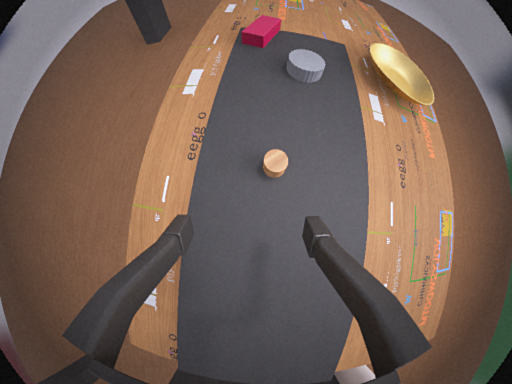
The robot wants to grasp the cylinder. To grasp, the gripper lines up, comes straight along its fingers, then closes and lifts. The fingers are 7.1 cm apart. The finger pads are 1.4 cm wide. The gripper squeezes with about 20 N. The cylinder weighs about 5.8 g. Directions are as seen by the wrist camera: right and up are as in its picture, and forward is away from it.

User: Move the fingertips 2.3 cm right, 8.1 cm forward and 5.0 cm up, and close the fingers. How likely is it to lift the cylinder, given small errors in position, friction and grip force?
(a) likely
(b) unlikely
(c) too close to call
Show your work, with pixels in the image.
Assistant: Open fingertips: [239, 165] and [305, 166]
Their height above the table: 1.0 cm
Way in: clear.
The fingers overlap it by 1.4 cm from their tips.
Width at the pads: 2.4 cm
Once gripped, the pads press on it head-on.
Weight: about 5.8 g
Center of mass: [275, 163]
The pads can hold that.
Answer: a

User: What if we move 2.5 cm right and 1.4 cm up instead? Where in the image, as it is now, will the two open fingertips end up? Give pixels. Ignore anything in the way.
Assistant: [229, 204] and [338, 205]

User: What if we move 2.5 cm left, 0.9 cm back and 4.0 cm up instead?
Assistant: [152, 162] and [265, 161]
